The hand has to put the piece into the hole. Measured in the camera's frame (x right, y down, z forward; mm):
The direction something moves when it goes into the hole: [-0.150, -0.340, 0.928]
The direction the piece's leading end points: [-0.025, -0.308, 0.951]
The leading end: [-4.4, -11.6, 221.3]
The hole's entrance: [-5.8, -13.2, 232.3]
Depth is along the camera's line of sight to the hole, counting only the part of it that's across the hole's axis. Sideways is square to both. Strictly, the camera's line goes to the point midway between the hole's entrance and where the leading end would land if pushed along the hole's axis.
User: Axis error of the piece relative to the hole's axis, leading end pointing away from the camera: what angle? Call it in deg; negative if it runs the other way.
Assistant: 5
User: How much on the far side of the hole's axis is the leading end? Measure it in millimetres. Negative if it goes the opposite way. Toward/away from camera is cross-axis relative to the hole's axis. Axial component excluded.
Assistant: -2
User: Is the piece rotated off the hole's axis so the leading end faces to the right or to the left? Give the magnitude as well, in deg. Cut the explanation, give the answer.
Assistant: Right, 6°
